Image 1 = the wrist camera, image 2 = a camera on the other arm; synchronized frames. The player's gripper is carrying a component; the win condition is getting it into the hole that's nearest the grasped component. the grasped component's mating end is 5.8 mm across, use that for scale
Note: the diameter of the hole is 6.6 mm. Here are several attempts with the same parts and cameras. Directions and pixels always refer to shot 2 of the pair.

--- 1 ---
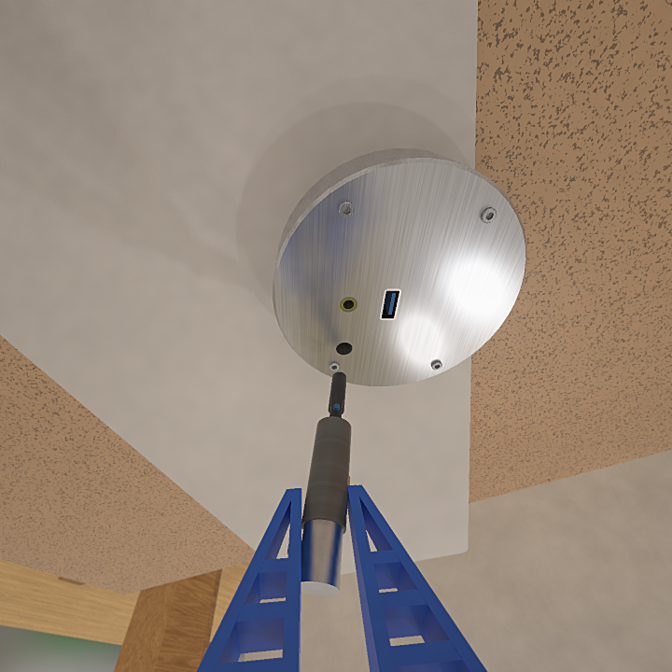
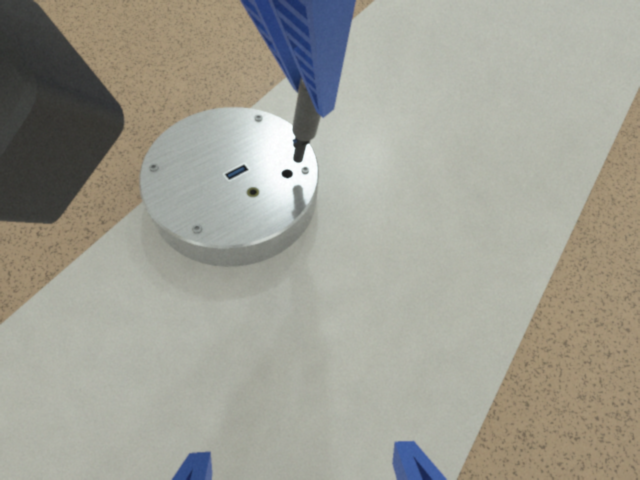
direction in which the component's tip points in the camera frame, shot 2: [-0.17, 0.38, 0.91]

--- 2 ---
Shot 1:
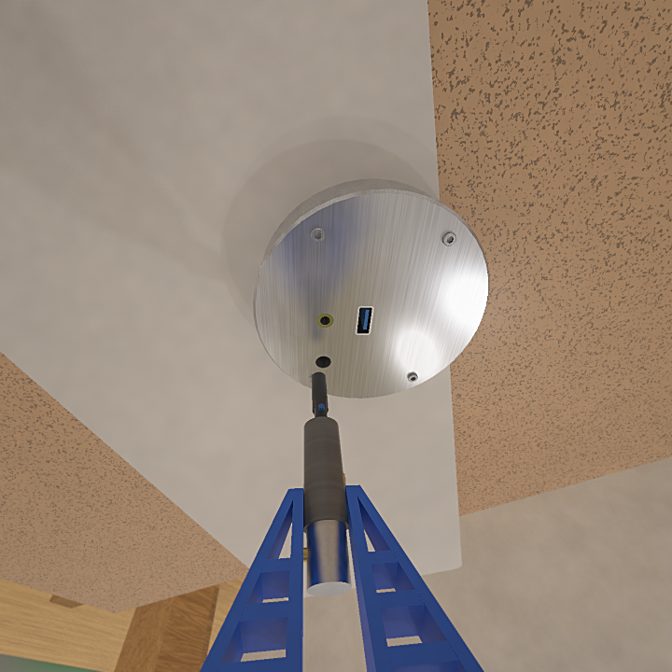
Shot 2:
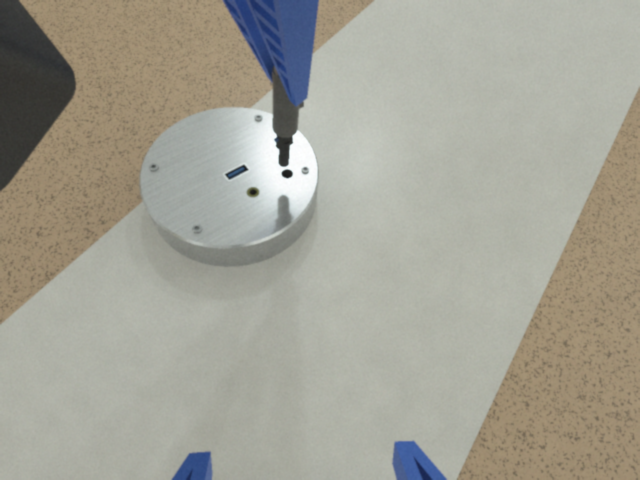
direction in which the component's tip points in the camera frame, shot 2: [-0.10, 0.52, 0.85]

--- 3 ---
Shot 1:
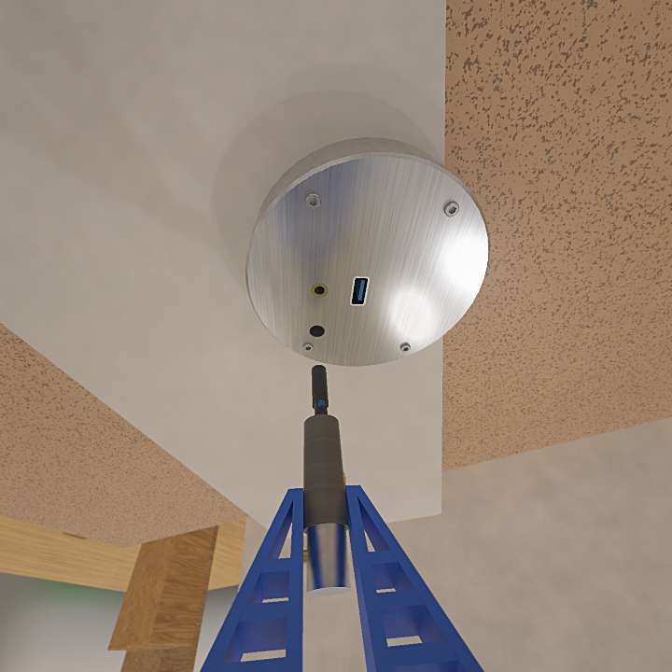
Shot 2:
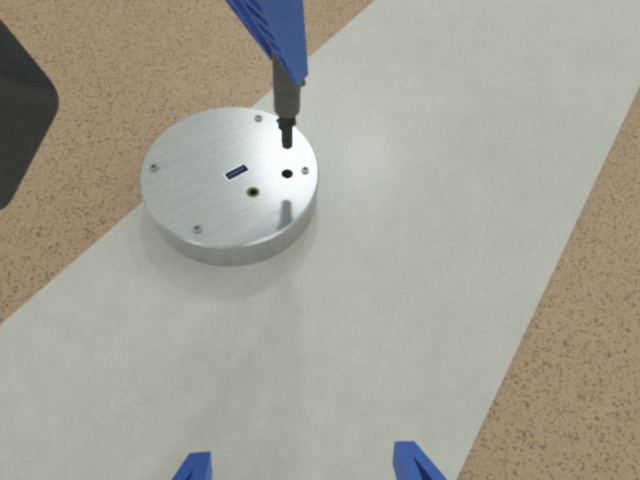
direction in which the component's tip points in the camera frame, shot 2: [-0.06, 0.49, 0.87]
